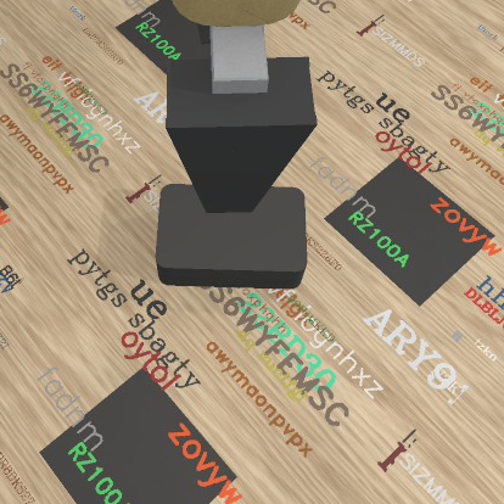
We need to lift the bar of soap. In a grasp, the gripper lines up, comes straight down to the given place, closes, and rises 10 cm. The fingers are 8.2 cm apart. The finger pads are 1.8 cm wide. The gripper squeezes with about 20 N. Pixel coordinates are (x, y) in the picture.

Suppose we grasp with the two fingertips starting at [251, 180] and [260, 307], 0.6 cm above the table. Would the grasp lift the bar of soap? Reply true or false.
true
